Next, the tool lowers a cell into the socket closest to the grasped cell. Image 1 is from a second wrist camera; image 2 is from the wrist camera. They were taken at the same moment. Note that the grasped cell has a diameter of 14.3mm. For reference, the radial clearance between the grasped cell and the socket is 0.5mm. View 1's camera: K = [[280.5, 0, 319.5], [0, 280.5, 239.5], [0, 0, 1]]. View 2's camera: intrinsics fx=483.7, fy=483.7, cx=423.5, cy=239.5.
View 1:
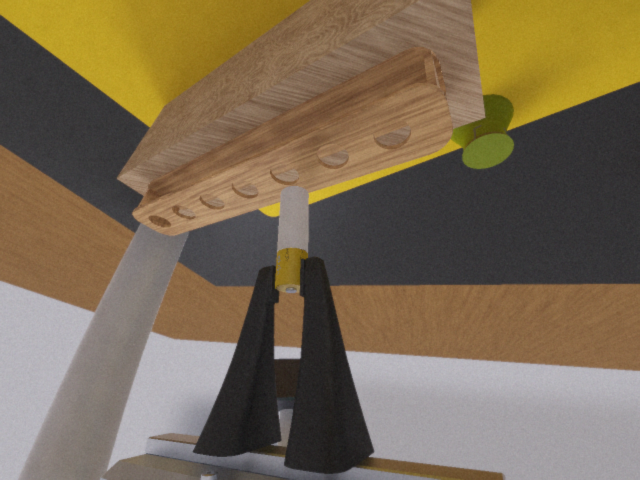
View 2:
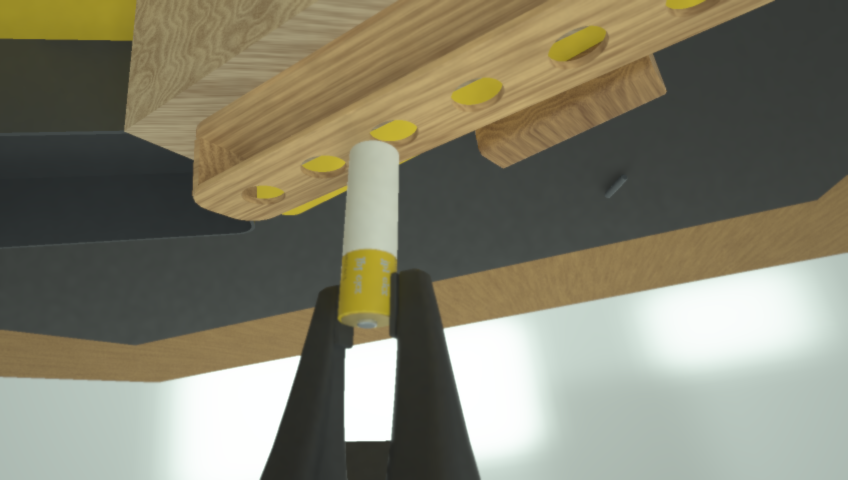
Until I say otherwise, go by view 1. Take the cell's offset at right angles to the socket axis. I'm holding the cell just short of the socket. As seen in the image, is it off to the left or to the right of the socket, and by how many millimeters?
To the right, 7 mm
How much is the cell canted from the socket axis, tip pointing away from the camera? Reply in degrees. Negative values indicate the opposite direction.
-3
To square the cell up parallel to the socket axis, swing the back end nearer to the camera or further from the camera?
Nearer
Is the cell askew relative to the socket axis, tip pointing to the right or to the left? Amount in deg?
Left, 8°
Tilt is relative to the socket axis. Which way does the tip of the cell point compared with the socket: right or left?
Left
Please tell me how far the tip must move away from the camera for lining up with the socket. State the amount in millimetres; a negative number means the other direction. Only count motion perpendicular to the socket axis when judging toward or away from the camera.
-2
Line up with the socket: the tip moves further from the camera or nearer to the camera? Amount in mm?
Nearer, 2 mm
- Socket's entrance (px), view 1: (284,175)
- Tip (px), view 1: (294,193)
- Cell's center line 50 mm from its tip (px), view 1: (291,288)
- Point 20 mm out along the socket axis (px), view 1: (277,205)
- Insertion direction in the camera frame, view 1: [0.12, -0.85, 0.51]
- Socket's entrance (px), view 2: (394,134)
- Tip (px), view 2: (374,154)
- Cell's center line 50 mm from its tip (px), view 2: (367,320)
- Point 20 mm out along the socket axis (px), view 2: (401,192)
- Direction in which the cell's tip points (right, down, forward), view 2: [-0.01, -0.90, 0.43]
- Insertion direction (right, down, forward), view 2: [-0.13, -0.93, 0.35]
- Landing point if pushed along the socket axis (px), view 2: (371,129)
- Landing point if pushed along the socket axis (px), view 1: (297,181)
